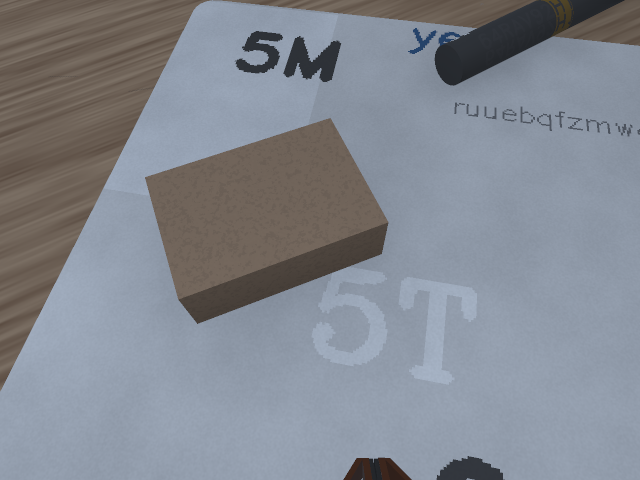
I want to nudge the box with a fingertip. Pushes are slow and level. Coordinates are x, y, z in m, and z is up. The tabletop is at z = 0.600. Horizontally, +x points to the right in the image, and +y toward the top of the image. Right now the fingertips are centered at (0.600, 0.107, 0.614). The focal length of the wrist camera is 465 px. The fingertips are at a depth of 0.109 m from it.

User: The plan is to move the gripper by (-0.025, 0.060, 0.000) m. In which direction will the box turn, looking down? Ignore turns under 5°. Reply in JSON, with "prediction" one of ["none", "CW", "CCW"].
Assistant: {"prediction": "none"}

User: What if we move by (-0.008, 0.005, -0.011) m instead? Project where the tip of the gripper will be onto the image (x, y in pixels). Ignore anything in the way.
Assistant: (339, 446)
